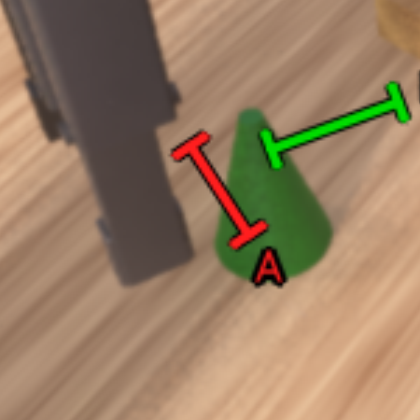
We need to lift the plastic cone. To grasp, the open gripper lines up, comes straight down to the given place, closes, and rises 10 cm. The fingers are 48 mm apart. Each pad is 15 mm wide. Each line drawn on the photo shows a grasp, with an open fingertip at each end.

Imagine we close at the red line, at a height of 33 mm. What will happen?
It slips out as the fingers close.
